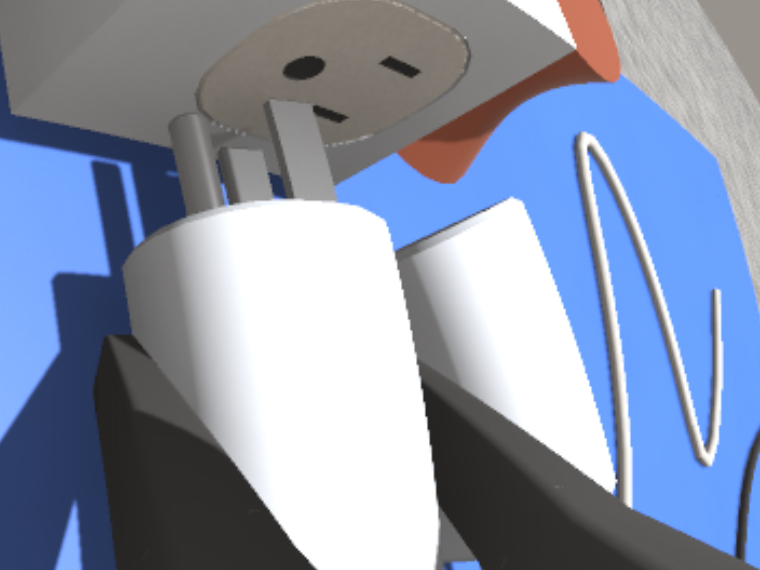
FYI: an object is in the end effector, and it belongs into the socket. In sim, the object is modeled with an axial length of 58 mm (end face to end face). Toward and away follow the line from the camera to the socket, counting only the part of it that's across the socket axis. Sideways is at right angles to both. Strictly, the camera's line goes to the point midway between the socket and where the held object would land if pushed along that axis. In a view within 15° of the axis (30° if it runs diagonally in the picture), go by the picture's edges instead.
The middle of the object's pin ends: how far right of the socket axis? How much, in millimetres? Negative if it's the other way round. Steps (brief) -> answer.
Leading end at [227, 123], socket at [336, 81]
Gap along the axis ≈ 0.4 mm
Pushed straight in, it lands at [226, 120]
Its miss has a component of 116.9 px left
Scale that way ≈ 7.99 px/mm
Offset = 116.9 / 7.99 = 14.6 mm
So: -14.6
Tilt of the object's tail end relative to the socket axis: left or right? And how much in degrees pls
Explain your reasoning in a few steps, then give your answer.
Leading end at [227, 123]
50 mm back along its center line: [300, 543]
If it were straight, that would be at [292, 544]
The difference has a component of 7.1 px right
At about 8.8 px/mm, that's 7.1 / 8.8 = 0.8 mm
Its tail end leans asin(0.8 / 50) = 1° that way, so its leading end points left
So: Right, 1 degree
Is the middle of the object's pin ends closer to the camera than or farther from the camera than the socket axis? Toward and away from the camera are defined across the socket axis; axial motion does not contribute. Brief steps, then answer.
Leading end at [227, 123], socket at [336, 81]
Gap along the axis ≈ 0.4 mm
Pushed straight in, it lands at [226, 120]
Its miss has a component of 13.6 px farther from the camera
Scale that way ≈ 3.92 px/mm
Offset = 13.6 / 3.92 = 3.5 mm
So: Farther
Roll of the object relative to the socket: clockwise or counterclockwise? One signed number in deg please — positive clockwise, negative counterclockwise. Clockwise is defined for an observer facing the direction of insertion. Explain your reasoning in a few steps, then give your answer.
Across its leading end, its midline runs from [169, 119] to [281, 128]
Matched to the socket, that would run from [177, 111] to [272, 135]
So it's rolled about 14° counterclockwise
So: -14
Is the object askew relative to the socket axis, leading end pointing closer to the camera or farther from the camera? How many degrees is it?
Closer, 1 degree
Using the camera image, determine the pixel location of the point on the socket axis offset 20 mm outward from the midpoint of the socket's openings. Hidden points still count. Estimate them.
[379, 241]
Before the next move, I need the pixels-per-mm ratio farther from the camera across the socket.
4.1
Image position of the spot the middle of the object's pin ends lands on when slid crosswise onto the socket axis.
[337, 84]
